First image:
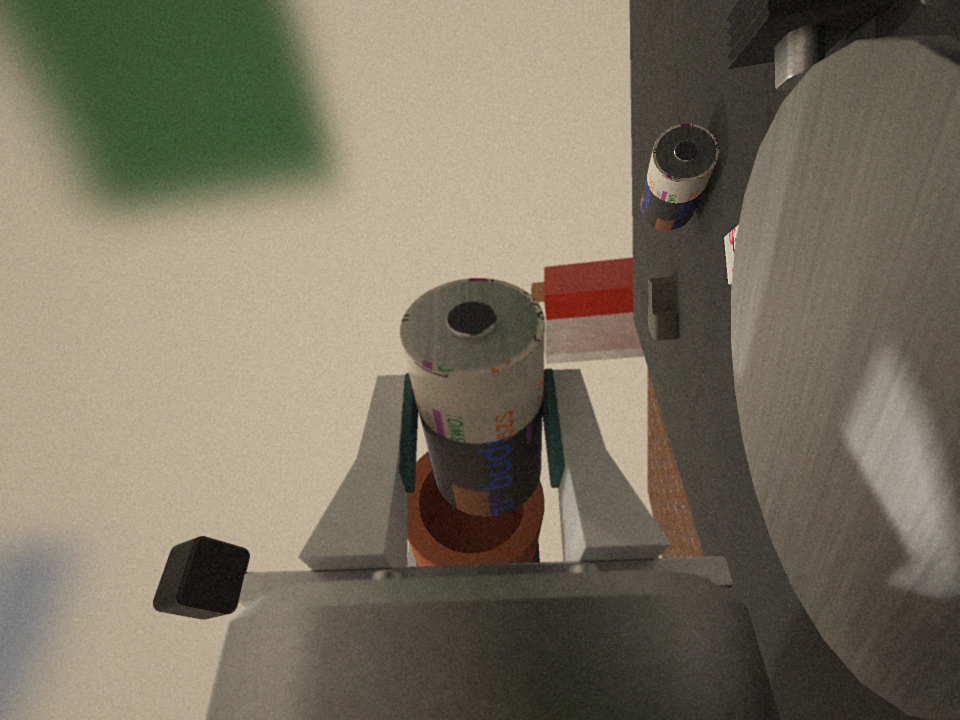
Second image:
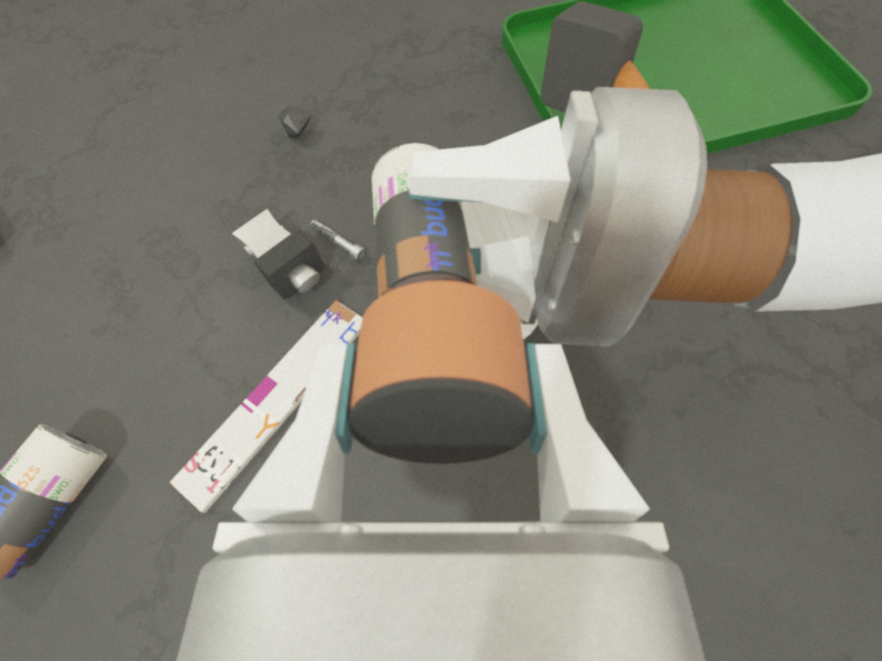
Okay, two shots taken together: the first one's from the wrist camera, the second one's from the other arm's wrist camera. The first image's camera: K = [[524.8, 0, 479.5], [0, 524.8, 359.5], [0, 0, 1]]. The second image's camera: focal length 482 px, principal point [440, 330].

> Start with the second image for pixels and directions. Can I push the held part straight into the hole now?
Not yet. Swing the held part's back end 6.6° to the right and 3.0° away from the viewer, pivoting on its leading end. Move the held part 0.0036 m to the right and 0.0053 m toward the viewer. Then slide it straight in.
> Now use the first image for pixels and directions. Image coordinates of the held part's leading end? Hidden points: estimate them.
[487, 467]
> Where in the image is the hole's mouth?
[472, 499]
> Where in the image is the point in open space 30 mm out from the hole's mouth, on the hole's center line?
[468, 457]
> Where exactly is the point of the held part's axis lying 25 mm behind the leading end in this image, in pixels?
[482, 418]
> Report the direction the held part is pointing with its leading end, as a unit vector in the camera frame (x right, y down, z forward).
[0.07, 0.69, 0.72]
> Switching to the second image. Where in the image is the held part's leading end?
[429, 303]
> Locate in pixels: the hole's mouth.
[441, 333]
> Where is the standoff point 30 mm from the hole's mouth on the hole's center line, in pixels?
[441, 260]
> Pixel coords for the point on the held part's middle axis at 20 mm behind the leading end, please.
[423, 257]
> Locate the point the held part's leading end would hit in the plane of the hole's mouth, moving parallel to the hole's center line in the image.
[429, 342]
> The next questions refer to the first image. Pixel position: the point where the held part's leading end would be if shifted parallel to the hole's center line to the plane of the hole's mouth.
[488, 488]
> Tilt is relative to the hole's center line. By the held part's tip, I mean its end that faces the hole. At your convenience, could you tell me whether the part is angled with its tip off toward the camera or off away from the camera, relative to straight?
Toward
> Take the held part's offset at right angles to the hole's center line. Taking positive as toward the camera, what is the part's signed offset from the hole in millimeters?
-3.5 mm
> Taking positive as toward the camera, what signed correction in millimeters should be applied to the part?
+3.5 mm
